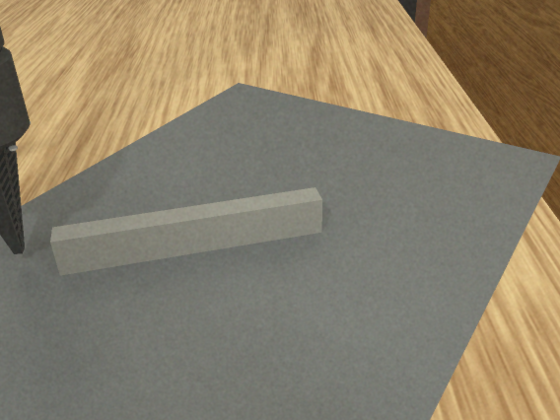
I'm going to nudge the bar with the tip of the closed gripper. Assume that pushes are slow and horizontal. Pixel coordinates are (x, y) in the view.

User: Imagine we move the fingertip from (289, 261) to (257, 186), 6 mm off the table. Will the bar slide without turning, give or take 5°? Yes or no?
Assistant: No
